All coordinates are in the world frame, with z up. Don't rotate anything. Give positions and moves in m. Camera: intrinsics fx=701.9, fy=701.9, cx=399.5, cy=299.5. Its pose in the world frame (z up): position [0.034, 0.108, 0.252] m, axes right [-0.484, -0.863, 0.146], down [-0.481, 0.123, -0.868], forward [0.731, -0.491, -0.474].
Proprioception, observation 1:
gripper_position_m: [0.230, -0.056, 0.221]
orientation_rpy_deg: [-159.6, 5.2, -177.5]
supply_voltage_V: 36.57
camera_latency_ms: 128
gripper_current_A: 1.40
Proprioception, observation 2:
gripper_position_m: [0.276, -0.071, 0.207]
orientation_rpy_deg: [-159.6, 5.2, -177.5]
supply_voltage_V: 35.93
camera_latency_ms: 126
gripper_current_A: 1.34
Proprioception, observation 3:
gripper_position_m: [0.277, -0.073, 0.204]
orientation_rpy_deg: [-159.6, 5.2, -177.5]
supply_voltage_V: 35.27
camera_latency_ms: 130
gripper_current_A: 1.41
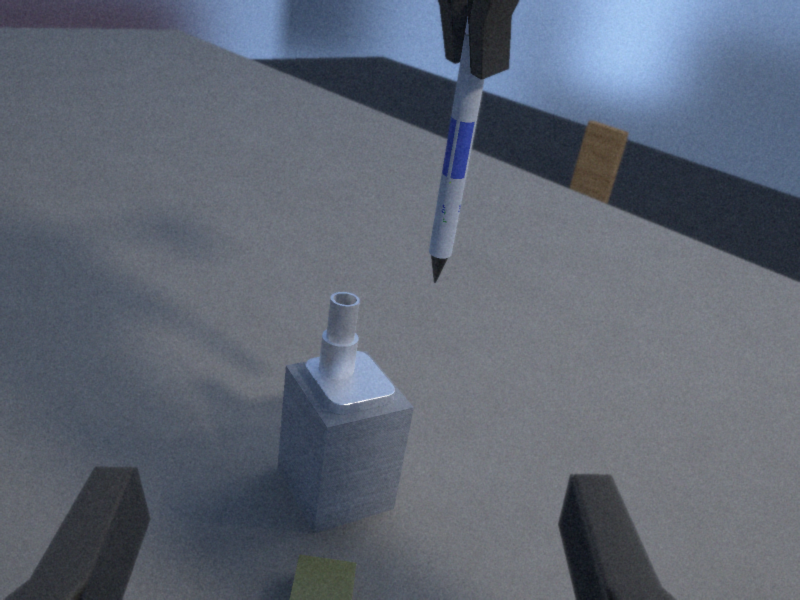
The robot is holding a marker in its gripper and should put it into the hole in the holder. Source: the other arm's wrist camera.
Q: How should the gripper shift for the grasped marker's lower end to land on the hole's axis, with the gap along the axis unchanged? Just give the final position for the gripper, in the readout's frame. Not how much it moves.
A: [0.292, -0.032, 0.204]
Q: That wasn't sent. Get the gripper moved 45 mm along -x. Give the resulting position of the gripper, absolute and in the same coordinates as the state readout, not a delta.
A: [0.232, -0.073, 0.204]
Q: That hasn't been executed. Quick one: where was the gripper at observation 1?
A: [0.230, -0.056, 0.221]
